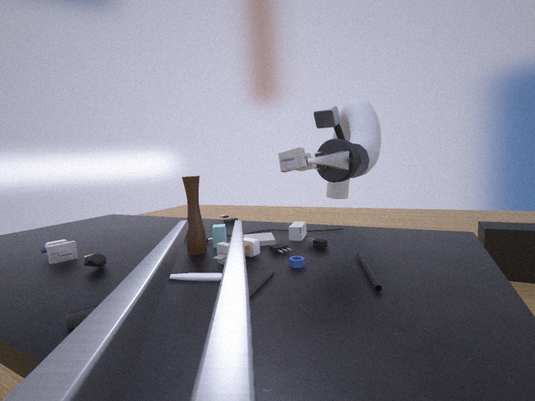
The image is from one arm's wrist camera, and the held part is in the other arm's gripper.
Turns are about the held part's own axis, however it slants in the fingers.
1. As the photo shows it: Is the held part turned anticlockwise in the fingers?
yes
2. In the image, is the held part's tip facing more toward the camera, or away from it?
toward
